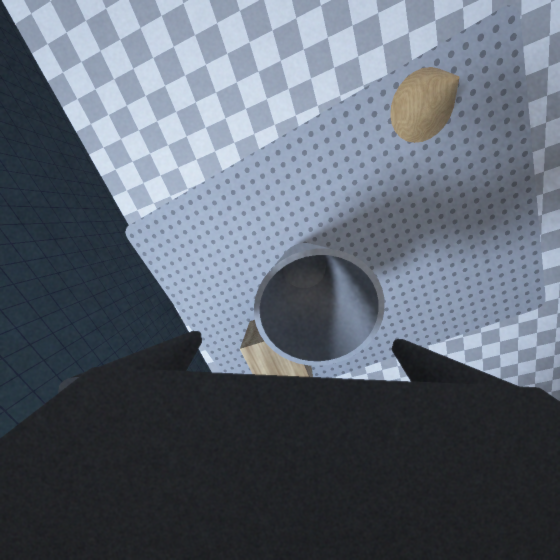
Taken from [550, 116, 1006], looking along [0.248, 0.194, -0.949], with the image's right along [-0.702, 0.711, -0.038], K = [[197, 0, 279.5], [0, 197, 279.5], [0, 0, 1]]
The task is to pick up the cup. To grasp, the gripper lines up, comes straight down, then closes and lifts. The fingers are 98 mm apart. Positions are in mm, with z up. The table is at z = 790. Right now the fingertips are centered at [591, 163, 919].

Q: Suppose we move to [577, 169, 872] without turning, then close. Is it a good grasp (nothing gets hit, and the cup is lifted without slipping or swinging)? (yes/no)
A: yes
